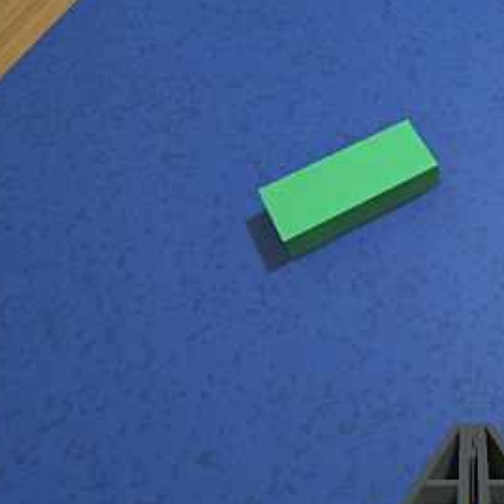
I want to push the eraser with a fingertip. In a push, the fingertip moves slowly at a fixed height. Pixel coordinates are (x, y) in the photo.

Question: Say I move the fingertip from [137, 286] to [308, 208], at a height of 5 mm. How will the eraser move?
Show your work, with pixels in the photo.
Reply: In the photo, it goes mostly right.
The center of mass is at [351, 186].
The push's line passes through the center of mass.
Pushing right, through the center of mass, slides it with almost no turn.
Answer: It slides along with almost no turn.
